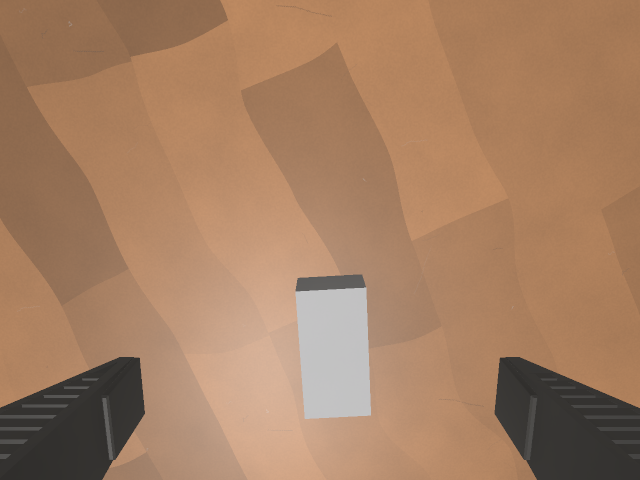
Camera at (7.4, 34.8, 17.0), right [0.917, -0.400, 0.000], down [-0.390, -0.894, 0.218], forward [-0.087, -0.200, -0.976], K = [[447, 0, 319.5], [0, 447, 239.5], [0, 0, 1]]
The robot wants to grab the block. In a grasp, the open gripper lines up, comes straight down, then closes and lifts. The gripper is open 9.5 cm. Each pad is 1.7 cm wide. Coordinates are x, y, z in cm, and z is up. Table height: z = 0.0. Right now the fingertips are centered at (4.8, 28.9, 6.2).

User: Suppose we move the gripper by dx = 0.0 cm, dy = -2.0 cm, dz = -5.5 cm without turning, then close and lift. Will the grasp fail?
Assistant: No.
